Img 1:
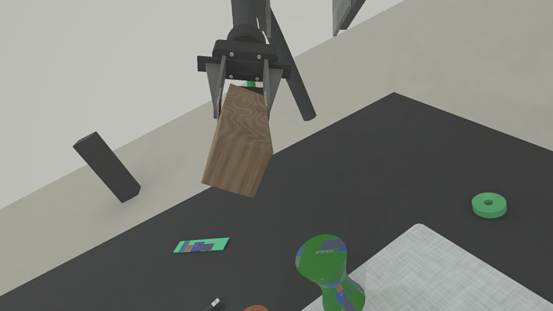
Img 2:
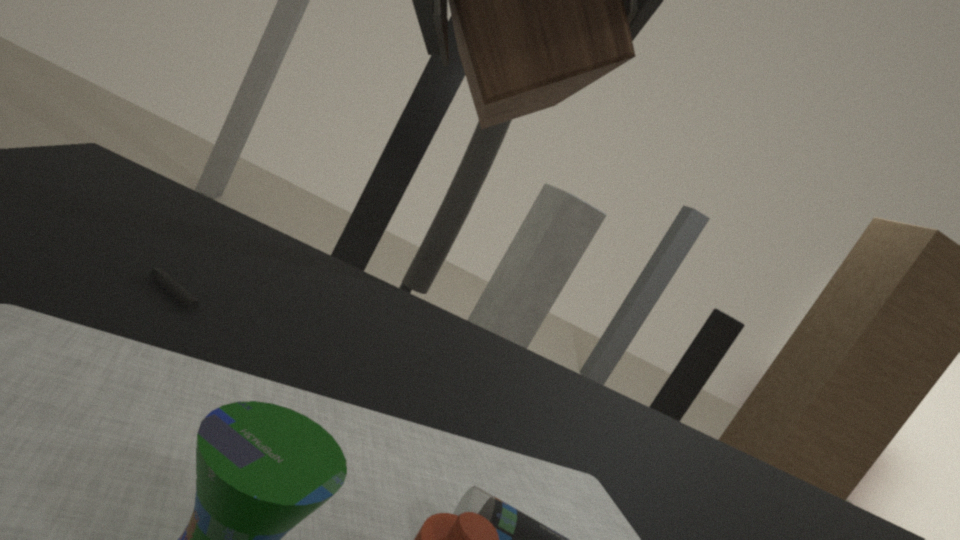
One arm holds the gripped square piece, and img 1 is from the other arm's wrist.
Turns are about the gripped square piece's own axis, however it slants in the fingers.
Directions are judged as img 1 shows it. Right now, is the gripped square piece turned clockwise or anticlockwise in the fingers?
clockwise
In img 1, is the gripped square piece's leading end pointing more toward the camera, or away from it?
toward
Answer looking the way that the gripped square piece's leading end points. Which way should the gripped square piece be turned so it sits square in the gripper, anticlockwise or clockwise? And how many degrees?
16.2° clockwise
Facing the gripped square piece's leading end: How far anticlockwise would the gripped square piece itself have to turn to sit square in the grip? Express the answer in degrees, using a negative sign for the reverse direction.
16.2
